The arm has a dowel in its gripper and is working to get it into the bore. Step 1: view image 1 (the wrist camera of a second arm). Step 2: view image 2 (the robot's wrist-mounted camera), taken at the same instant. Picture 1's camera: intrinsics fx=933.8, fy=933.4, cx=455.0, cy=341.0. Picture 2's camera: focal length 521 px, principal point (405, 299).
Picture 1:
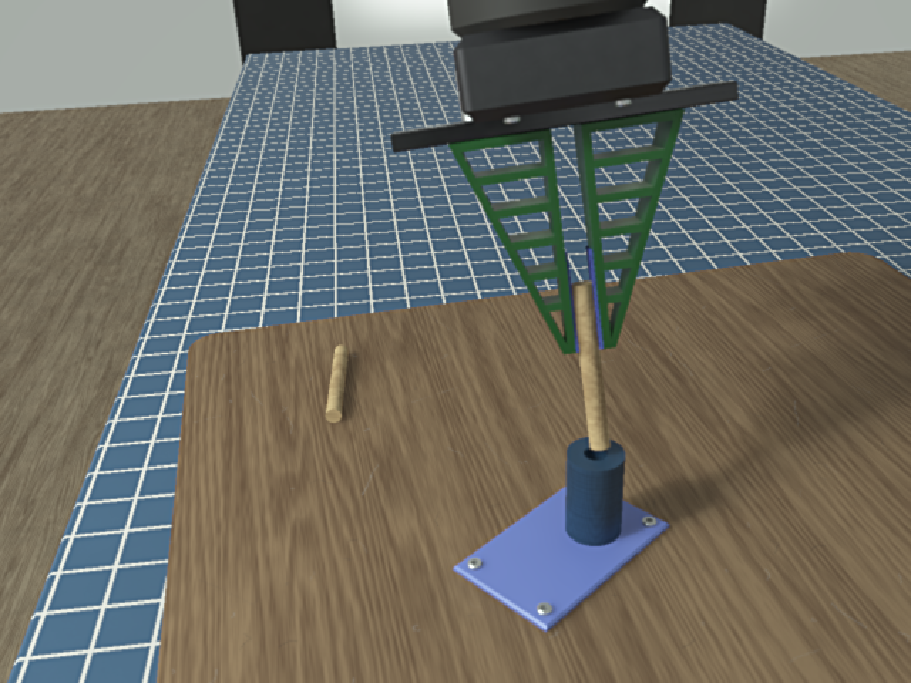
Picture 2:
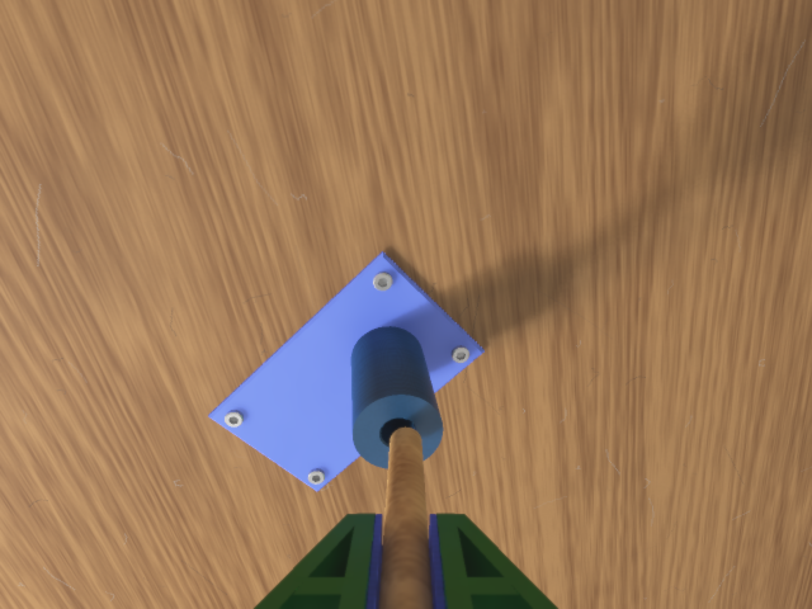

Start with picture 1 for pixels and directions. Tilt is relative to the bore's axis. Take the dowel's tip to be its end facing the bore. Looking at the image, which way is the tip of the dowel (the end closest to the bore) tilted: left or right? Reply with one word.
right
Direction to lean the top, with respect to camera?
Toward the camera.
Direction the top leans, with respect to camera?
Away from the camera.
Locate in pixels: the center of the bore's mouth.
(595, 453)
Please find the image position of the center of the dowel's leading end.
(600, 446)
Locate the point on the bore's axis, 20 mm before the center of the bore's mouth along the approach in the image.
(597, 406)
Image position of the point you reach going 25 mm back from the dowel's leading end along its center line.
(592, 380)
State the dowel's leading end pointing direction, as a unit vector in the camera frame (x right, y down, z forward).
[0.15, 0.95, 0.26]
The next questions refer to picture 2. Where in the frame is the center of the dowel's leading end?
(405, 442)
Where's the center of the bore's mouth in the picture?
(398, 433)
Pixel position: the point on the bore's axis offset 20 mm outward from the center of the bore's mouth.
(407, 497)
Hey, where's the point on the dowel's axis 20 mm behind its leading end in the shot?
(405, 489)
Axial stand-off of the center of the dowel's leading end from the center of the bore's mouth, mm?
3.1 mm
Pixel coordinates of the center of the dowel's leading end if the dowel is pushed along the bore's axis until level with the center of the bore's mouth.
(404, 433)
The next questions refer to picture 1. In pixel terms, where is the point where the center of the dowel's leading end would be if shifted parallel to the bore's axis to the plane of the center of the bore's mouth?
(600, 453)
